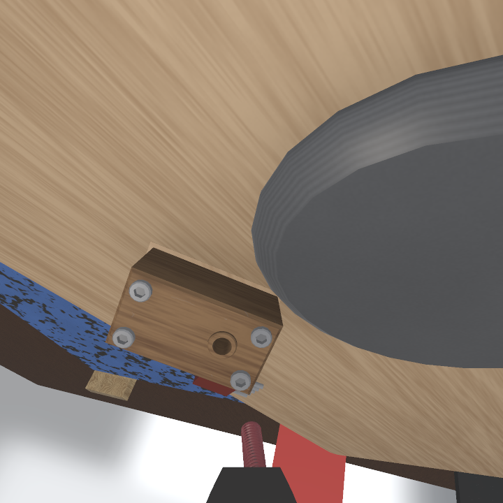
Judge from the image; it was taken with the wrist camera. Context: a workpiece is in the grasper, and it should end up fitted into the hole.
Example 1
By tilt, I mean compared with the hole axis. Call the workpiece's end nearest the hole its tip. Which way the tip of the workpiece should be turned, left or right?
It should be turned to the right.
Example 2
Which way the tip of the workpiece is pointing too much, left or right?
It points too much to the left.
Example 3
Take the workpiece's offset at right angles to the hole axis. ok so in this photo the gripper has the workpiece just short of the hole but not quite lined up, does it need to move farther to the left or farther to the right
farther to the left
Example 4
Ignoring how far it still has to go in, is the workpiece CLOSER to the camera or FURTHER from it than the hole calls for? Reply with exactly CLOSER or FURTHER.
FURTHER
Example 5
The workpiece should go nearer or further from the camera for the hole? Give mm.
Nearer, 17.2 mm.
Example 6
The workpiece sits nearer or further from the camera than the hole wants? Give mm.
Further, 17.2 mm.
